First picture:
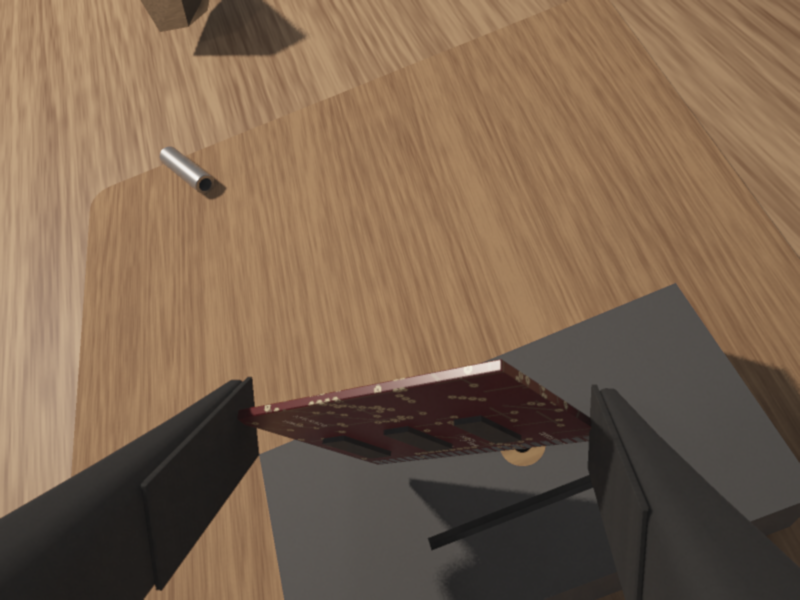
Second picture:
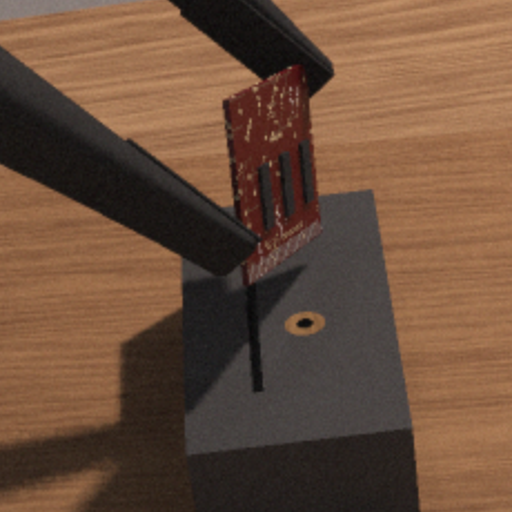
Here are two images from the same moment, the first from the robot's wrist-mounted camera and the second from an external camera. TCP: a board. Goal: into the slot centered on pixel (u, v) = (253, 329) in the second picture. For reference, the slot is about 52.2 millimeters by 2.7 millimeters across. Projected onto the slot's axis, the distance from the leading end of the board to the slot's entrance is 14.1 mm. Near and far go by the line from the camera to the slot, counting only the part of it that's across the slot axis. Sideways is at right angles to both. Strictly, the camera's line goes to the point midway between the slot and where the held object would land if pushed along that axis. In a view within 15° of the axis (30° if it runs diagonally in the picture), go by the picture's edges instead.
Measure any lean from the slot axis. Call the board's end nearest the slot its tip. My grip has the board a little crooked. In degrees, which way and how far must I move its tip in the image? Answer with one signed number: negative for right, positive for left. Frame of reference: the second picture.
-2°
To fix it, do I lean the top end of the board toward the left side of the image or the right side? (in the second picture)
Left side
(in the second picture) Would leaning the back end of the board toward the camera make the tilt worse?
No
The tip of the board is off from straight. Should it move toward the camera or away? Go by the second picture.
away
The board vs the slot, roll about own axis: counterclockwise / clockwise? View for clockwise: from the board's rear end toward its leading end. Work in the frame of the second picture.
clockwise
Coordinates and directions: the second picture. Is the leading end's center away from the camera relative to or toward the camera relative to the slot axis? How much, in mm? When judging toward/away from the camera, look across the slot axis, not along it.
away, 8 mm
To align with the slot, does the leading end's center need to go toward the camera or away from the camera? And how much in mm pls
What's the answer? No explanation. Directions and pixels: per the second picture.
toward, 8 mm
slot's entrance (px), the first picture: (546, 498)
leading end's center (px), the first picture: (482, 449)
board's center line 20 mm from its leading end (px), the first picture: (428, 426)
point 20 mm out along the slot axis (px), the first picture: (535, 471)
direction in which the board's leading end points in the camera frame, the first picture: [0.57, 0.37, 0.74]
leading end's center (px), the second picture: (284, 258)
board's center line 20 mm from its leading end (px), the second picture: (275, 176)
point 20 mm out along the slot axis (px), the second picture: (242, 259)
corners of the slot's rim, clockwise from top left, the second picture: (243, 273), (254, 271), (263, 391), (252, 392)
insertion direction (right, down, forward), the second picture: [0.09, 0.74, 0.67]
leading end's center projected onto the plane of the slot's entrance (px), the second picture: (290, 307)
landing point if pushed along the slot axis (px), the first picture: (493, 469)
